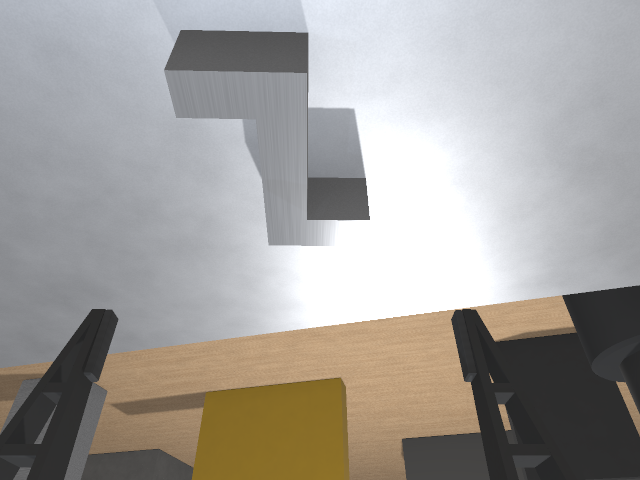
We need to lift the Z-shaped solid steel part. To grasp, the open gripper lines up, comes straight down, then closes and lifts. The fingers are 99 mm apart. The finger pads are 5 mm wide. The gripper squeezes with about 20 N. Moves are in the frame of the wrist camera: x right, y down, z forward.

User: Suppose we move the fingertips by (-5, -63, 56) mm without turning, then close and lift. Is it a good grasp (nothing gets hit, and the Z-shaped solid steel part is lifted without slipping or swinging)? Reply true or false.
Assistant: true

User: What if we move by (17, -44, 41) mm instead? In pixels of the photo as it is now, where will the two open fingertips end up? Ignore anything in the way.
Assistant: (209, 182) and (466, 183)

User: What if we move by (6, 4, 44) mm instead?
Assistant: (182, 306) and (435, 306)

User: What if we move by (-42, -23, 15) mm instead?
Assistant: (10, 236) and (311, 236)
